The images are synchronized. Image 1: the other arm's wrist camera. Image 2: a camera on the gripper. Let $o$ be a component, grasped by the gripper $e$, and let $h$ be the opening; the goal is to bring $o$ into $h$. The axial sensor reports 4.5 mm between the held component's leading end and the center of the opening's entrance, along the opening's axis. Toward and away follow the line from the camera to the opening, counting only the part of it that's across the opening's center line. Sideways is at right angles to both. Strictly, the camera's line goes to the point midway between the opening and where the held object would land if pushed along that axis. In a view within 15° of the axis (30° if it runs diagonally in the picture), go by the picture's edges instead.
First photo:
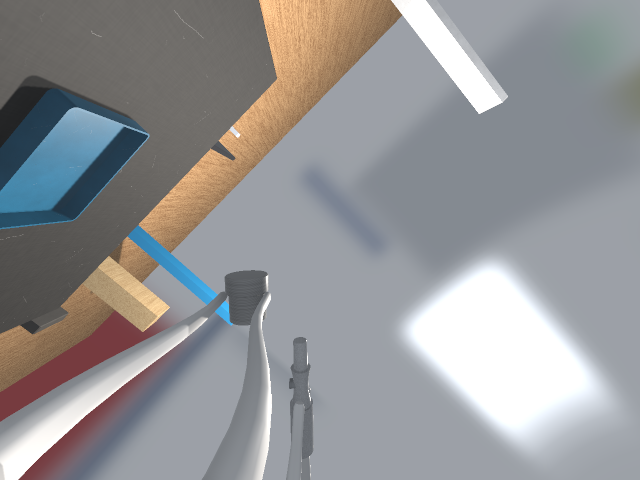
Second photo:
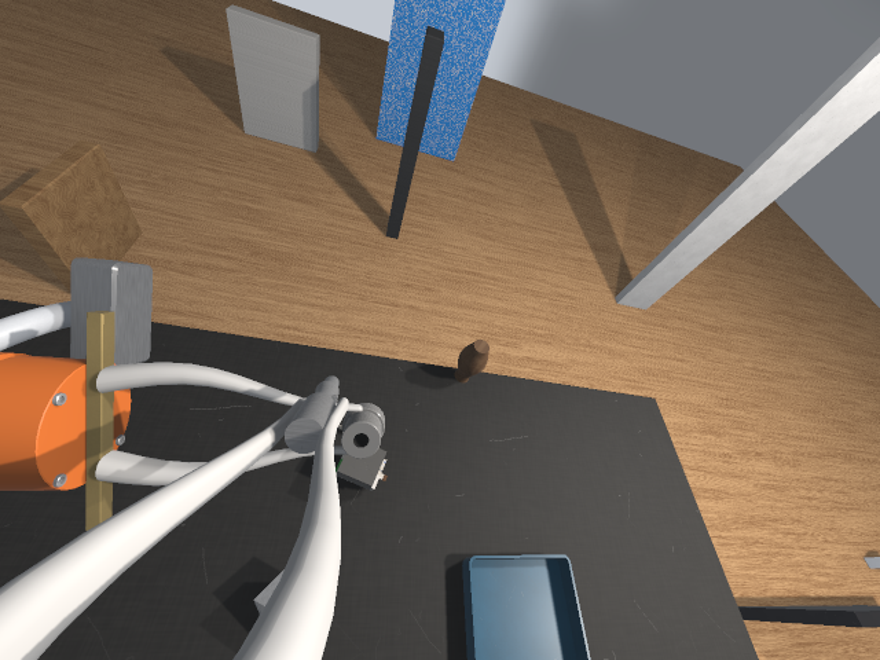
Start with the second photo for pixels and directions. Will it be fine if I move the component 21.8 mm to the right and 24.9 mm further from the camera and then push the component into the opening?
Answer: Yes. It's already straight, so go ahead.
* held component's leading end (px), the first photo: [300, 340]
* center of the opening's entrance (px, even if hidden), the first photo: [248, 318]
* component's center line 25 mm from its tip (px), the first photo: [301, 388]
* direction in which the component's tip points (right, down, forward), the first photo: [-0.01, -0.99, -0.12]
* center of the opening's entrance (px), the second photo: [361, 440]
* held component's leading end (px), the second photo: [331, 382]
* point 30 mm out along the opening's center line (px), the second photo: [354, 473]
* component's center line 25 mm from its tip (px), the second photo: [322, 400]
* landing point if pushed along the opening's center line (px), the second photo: [333, 379]
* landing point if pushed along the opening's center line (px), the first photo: [299, 331]

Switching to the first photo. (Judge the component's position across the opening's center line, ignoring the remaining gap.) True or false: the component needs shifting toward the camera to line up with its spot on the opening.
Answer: False

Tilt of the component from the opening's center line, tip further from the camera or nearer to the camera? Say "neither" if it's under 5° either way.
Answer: neither
